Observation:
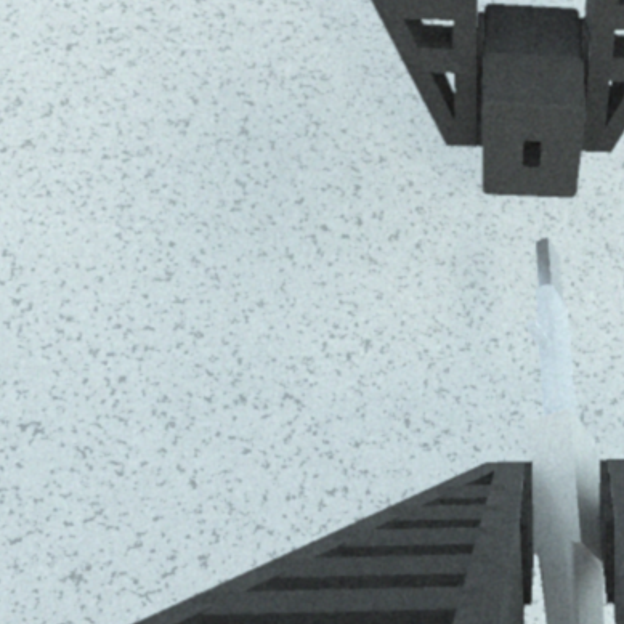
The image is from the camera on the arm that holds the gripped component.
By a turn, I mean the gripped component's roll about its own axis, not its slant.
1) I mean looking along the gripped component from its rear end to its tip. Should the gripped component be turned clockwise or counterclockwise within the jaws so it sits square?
Clockwise
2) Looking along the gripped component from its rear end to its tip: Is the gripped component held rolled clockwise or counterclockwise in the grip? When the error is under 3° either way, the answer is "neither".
Counterclockwise
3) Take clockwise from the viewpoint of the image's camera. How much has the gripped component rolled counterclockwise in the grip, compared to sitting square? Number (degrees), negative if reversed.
23
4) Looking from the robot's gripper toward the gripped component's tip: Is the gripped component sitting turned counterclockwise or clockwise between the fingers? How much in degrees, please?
Counterclockwise, 23°
